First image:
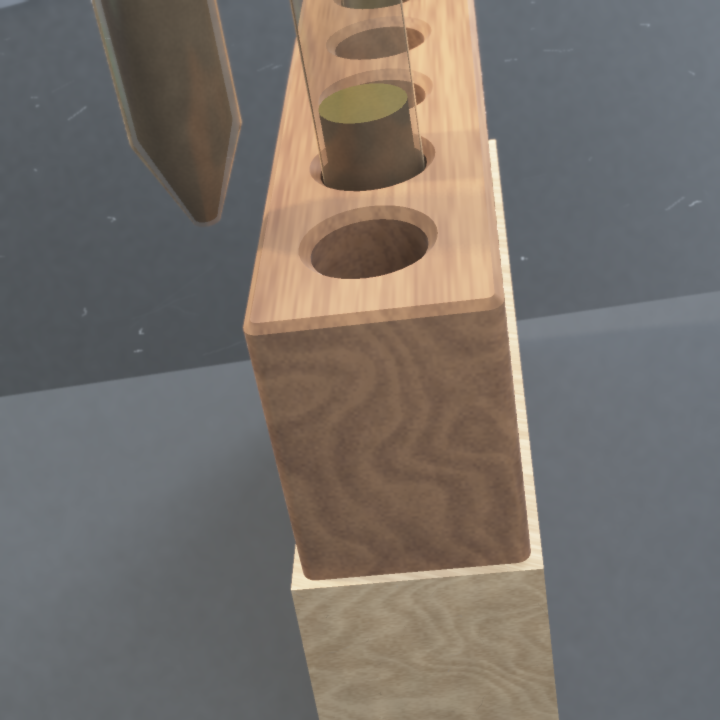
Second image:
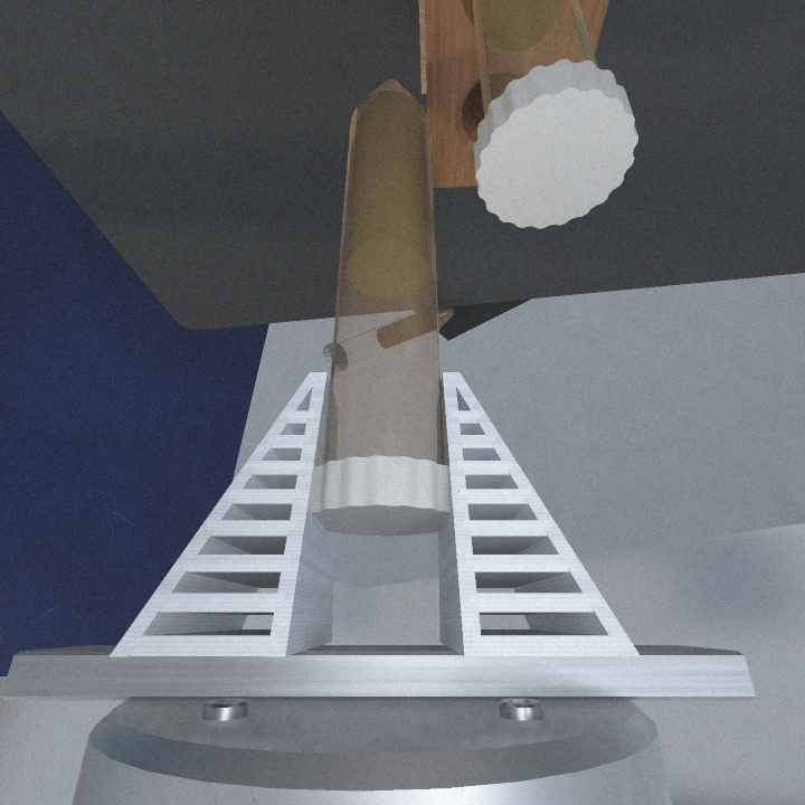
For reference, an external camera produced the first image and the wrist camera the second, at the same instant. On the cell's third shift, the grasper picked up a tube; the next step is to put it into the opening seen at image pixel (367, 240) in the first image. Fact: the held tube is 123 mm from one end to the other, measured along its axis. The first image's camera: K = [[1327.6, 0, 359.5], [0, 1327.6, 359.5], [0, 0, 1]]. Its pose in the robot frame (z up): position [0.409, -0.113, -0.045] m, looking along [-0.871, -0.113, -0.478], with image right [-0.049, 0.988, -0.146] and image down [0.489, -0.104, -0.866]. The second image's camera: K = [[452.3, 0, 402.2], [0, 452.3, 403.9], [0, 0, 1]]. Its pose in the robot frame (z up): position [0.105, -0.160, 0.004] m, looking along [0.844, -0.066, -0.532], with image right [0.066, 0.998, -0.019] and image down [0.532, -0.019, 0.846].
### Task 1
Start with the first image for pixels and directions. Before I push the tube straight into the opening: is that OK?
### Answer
Not yet. Move the tube 29.8 mm right and 16.9 mm towards the camera. Then push it straight in.
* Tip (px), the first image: (206, 220)
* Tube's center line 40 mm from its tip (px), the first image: (161, 29)
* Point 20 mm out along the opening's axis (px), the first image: (351, 146)
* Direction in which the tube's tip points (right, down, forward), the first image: [0.14, 0.80, 0.58]
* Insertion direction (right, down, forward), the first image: [0.15, 0.80, 0.57]
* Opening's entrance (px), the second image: (498, 116)
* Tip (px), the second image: (391, 89)
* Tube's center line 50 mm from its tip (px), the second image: (388, 214)
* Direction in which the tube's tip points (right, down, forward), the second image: [0.00, -0.90, 0.43]
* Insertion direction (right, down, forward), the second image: [0.01, -0.90, 0.43]
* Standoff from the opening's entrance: 2.4 mm
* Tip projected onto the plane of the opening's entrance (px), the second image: (391, 84)
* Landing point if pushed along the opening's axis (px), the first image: (209, 230)
